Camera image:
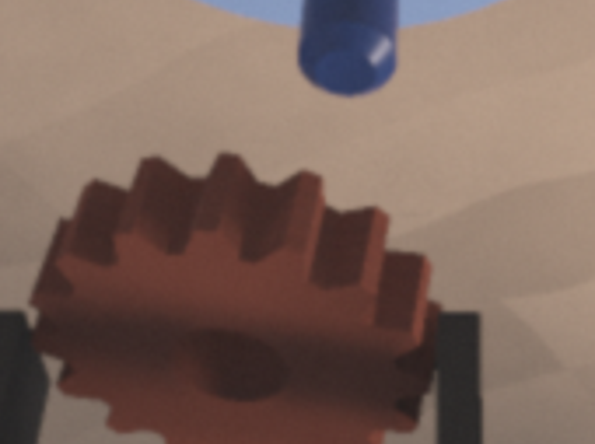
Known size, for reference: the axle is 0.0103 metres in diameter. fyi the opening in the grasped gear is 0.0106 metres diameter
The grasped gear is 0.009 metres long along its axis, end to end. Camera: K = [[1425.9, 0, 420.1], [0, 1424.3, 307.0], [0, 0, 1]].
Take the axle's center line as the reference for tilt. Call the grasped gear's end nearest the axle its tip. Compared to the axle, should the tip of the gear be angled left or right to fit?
Left.
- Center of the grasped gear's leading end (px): (248, 290)
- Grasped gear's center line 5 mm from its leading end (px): (237, 334)
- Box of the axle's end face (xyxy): [315, 50, 376, 96]
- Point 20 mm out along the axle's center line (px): (335, 220)
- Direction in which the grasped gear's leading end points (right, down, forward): [0.12, -0.78, 0.61]
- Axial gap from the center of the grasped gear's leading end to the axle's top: 28 mm
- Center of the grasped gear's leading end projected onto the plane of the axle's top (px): (273, 76)
